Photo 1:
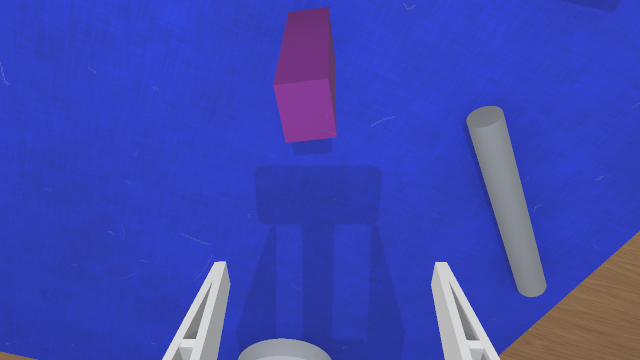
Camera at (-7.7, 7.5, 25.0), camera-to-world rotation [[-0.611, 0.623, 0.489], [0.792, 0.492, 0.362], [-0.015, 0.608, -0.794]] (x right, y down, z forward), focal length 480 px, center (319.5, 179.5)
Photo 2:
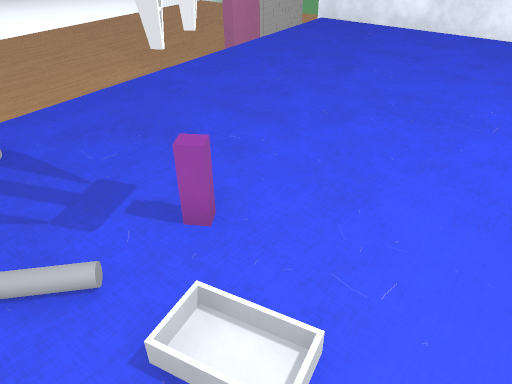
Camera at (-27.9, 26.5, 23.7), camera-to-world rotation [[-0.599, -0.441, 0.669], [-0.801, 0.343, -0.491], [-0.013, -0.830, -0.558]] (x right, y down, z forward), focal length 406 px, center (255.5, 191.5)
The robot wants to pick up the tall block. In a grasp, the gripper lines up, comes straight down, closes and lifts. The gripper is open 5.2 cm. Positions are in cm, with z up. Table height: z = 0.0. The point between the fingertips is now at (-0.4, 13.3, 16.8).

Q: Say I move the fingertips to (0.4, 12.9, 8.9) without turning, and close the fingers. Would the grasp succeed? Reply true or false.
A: false
